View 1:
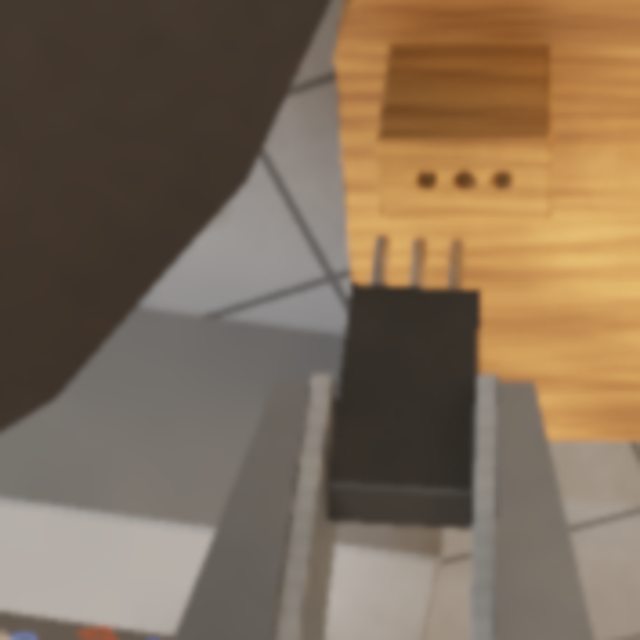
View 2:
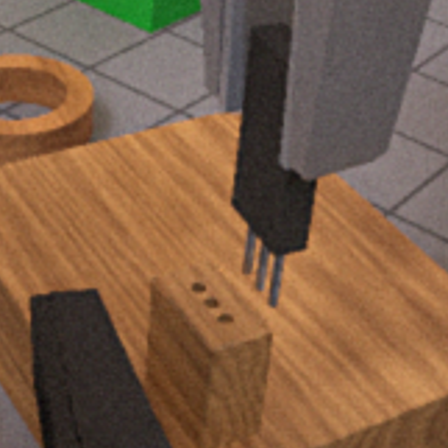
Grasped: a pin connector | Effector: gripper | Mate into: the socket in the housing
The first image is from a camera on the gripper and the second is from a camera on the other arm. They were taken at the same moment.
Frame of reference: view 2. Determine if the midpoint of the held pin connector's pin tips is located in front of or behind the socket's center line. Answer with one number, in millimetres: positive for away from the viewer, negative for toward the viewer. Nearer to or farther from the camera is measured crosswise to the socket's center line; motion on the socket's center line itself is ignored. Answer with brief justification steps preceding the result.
View 2: leading end at [259, 287], socket at [211, 302]
View 1: leading end at [420, 242], socket at [464, 181]
Let g be the gap along the axis, d the offset away from view 2's camera, and s the offset to the right in view 2
s ≈ 5.9 mm
In view 2 it looks 2.3 mm out along the axis: 0.78 g + 0.63 d - 0.01 s = 2.3
In view 1 it looks -3.9 mm across the axis (right is positive): 0.85 d - 0.52 s = -3.9
Solving: g = 3.8 mm, d = -1.0 mm
Answer: -1.0

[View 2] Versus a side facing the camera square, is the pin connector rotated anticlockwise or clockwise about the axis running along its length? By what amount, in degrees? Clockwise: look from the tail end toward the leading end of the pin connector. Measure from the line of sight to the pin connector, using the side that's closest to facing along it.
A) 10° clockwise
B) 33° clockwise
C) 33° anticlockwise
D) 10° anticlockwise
C

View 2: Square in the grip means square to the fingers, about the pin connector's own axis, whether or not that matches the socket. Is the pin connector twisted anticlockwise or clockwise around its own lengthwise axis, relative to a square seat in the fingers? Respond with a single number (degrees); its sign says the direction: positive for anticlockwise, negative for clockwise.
-4
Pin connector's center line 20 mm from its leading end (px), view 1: [409, 386]
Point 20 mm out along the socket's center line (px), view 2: [223, 171]
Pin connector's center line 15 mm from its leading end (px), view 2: [273, 188]
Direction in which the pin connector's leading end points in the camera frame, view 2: [-0.04, 0.86, 0.51]
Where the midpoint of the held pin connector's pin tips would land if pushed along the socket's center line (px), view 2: [256, 311]
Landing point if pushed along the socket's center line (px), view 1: [422, 218]
